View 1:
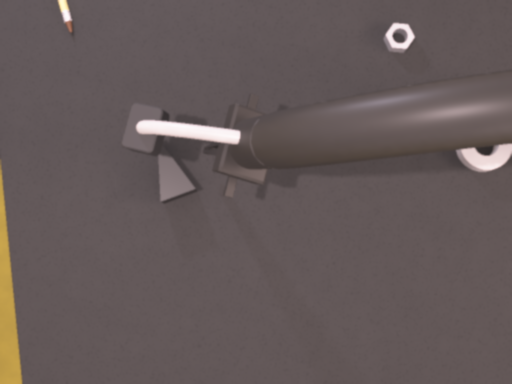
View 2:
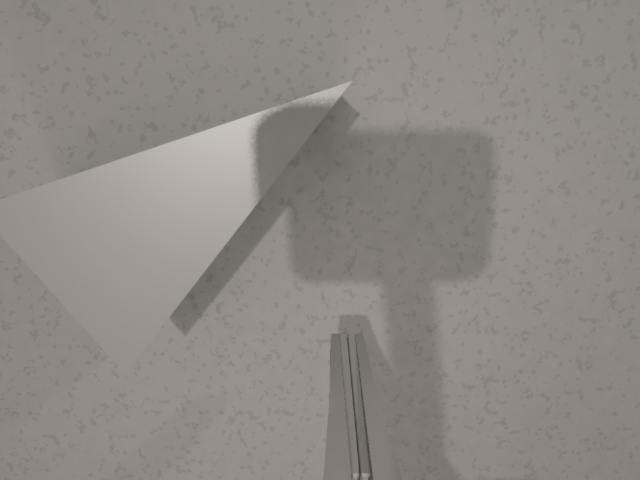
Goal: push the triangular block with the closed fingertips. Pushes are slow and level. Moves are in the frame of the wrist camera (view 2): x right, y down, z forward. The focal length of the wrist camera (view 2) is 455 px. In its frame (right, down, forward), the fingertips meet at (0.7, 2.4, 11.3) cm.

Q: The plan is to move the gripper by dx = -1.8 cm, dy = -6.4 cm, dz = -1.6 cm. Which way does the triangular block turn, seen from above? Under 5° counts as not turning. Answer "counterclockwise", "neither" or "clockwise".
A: counterclockwise

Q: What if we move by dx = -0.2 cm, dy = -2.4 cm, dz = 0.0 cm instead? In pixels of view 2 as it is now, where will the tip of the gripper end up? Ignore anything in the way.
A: (339, 243)

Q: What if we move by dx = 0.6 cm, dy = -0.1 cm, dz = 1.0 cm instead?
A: (364, 326)

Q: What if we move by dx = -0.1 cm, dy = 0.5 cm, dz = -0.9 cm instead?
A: (345, 369)
